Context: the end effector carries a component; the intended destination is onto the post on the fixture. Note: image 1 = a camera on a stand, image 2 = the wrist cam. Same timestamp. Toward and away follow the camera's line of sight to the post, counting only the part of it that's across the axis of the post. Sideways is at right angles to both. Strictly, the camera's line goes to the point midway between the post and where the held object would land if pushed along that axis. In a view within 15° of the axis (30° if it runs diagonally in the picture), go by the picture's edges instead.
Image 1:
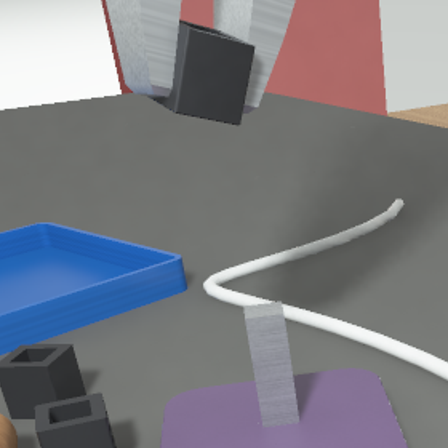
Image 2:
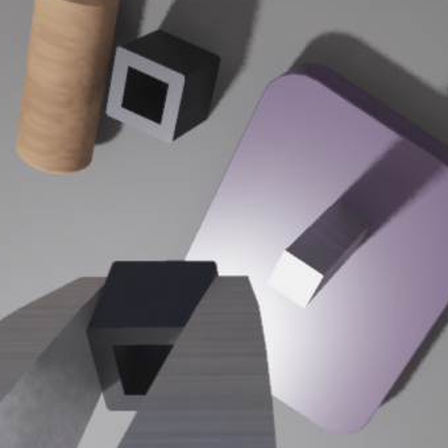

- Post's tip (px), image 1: (263, 309)
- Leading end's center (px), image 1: (191, 109)
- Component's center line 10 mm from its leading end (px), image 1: (199, 64)
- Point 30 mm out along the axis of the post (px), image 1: (244, 186)
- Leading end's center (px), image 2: (172, 301)
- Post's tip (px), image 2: (294, 279)
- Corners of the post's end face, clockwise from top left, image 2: (284, 250), (322, 275), (304, 308), (266, 283)
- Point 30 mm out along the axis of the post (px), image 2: (229, 347)
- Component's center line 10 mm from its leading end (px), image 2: (161, 339)
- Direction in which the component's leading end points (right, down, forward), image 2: [0.00, -0.62, 0.79]
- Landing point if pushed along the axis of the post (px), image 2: (284, 203)
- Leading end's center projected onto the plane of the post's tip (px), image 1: (224, 296)
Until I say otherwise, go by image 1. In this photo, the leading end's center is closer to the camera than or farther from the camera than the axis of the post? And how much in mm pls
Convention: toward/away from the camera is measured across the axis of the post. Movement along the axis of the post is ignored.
14.8 mm farther
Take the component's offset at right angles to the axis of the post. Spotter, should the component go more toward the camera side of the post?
Yes
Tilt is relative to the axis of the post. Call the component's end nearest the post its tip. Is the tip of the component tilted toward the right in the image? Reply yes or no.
no
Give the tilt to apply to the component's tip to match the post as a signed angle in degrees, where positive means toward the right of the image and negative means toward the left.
+20°
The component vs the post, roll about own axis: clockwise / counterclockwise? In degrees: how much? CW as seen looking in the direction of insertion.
28 degrees counterclockwise
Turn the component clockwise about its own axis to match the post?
Yes
